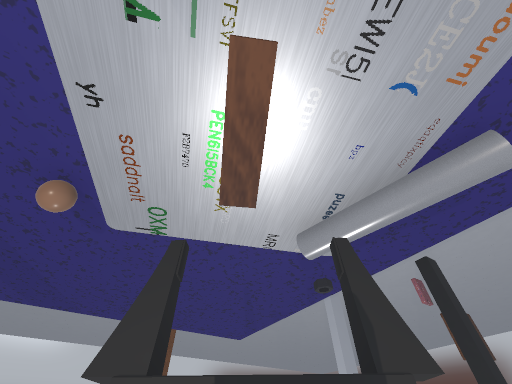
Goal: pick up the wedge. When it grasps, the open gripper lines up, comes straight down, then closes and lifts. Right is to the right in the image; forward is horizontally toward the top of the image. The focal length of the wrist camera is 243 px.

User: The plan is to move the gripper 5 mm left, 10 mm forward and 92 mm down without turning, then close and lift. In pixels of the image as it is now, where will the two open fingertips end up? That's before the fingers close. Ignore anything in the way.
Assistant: (201, 139) and (302, 137)

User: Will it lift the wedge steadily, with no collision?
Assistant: Yes.

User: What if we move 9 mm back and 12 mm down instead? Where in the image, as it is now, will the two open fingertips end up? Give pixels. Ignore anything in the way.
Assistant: (194, 236) and (323, 234)

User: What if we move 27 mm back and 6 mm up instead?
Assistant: (194, 275) and (323, 273)

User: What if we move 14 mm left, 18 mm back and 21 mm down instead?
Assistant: (177, 232) and (297, 230)

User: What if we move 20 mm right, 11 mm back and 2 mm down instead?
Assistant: (224, 251) and (358, 249)

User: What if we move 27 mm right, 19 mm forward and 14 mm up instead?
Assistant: (230, 246) and (403, 243)

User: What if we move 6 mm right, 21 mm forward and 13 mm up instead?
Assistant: (186, 243) and (360, 240)

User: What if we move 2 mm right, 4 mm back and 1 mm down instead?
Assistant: (192, 246) and (332, 244)

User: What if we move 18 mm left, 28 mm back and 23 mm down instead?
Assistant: (175, 238) and (289, 236)
